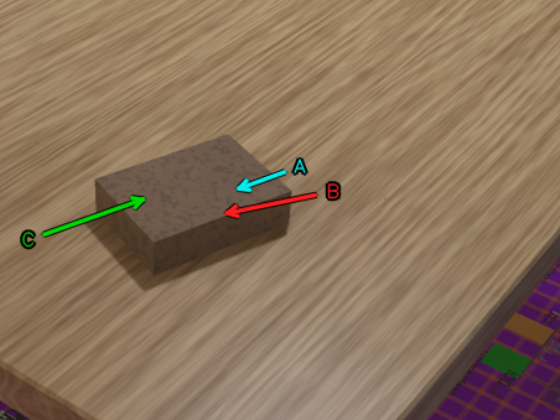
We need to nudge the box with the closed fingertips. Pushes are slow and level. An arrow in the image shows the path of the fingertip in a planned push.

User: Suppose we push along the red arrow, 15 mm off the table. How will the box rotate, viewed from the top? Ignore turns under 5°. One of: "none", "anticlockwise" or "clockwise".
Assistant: clockwise
